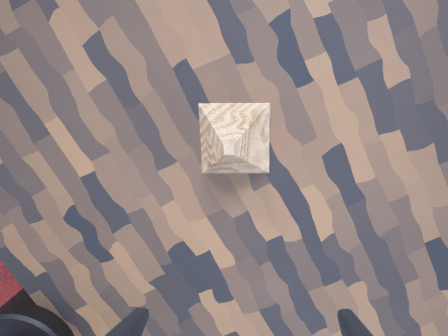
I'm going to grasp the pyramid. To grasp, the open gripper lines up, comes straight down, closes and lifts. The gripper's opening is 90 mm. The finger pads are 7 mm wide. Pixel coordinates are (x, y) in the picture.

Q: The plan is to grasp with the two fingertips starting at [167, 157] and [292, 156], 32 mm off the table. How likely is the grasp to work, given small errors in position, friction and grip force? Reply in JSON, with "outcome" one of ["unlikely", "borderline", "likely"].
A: {"outcome": "likely"}
